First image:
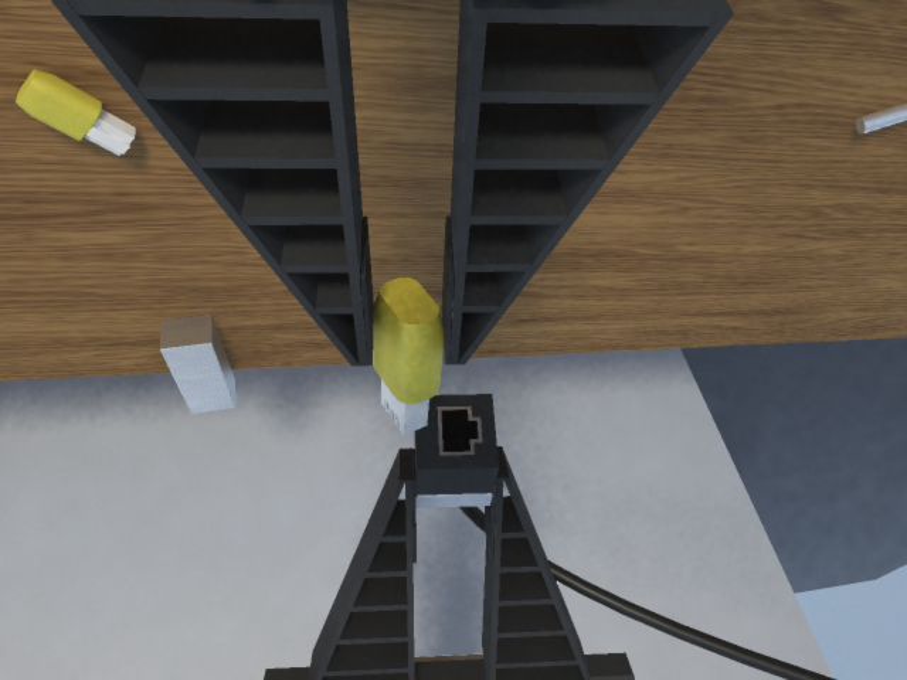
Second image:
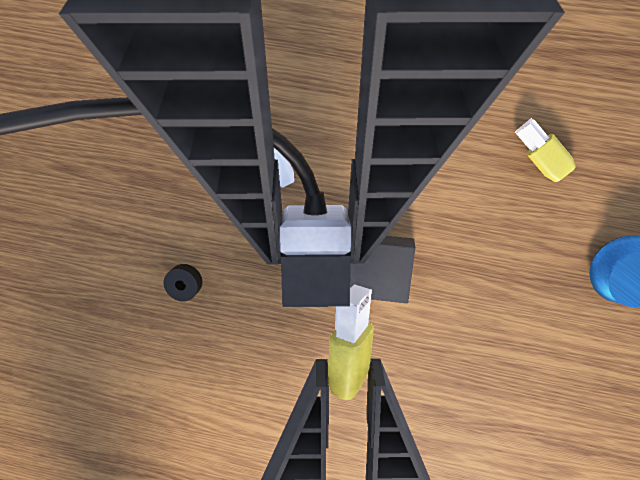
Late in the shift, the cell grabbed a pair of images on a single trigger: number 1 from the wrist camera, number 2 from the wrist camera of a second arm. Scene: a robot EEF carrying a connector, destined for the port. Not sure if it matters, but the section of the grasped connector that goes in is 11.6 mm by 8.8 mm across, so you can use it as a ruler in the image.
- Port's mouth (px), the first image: (455,430)
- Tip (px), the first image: (403,414)
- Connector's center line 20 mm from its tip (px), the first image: (406,361)
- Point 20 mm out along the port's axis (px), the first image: (459,389)
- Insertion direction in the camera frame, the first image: [-0.05, 0.56, 0.82]
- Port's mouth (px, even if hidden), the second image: (316,292)
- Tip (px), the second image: (355,294)
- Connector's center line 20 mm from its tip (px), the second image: (351,343)
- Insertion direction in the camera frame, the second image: [0.00, -0.95, -0.31]
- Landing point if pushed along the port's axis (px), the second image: (355,287)
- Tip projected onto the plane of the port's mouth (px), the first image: (403,419)
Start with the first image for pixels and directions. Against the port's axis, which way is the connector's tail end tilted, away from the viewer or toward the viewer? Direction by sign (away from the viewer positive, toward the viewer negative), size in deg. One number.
+9.0
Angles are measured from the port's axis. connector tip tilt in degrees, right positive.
-1.9
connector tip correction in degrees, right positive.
1.9
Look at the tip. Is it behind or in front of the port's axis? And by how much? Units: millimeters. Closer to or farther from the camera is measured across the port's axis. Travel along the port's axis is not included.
2.7 mm behind
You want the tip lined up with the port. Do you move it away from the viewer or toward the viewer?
Toward
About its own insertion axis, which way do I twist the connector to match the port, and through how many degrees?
Clockwise, through 28.7 degrees.
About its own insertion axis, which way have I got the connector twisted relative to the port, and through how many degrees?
Counterclockwise, through 28.7 degrees.
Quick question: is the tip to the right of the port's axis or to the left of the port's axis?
Left
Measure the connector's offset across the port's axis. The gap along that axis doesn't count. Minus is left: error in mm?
-13.1 mm
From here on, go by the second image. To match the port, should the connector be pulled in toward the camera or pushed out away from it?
Pulled in
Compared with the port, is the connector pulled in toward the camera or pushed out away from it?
Pushed out
